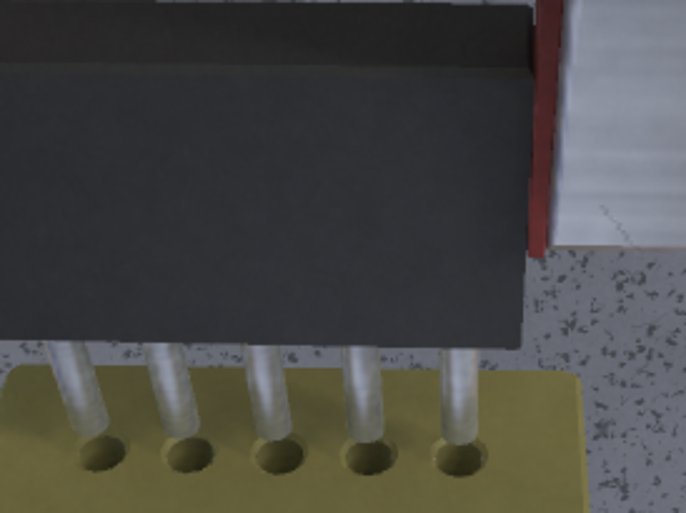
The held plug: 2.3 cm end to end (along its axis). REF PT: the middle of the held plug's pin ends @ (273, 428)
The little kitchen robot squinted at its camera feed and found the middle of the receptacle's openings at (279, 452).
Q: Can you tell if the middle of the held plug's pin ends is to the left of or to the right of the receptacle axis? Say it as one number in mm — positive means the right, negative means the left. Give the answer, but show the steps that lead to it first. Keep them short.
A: Leading end at (273, 428), receptacle at (279, 452)
Gap along the axis ≈ 2.3 mm
Pushed straight in, it lands at (278, 455)
Its miss has a component of 0.9 px to the left
Scale that way ≈ 17.87 px/mm
Offset = 0.9 / 17.87 = 0.1 mm
Answer: -0.1

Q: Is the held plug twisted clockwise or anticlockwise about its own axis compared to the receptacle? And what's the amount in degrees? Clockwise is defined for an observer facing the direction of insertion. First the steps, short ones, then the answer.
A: Across its leading end, its midline runs from (73, 423) to (476, 432)
Matched to the receptacle, that would run from (73, 425) to (476, 430)
So it's rolled about 1° clockwise
Answer: Clockwise, 1°

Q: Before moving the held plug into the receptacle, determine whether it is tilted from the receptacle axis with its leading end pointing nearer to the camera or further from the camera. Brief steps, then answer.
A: Leading end at (273, 428)
20 mm back along its center line: (219, 89)
If it were straight, that would be at (215, 103)
The difference has a component of 14.7 px further from the camera
At about 13.12 px/mm, that's 14.7 / 13.12 = 1.1 mm
Its back end leans asin(1.1 / 20) = 3° that way, so its leading end points nearer to the camera
Answer: Nearer

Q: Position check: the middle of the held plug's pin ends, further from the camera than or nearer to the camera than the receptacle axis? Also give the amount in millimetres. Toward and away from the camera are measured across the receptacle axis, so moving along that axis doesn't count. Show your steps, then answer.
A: Leading end at (273, 428), receptacle at (279, 452)
Gap along the axis ≈ 2.3 mm
Pushed straight in, it lands at (278, 455)
Its miss has a component of 3.0 px nearer to the camera
Scale that way ≈ 13.19 px/mm
Offset = 3.0 / 13.19 = 0.2 mm
Answer: Nearer, 0.2 mm
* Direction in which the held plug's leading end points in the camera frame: [0.01, 0.68, 0.73]
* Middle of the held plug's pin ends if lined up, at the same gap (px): (274, 425)
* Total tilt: 3°
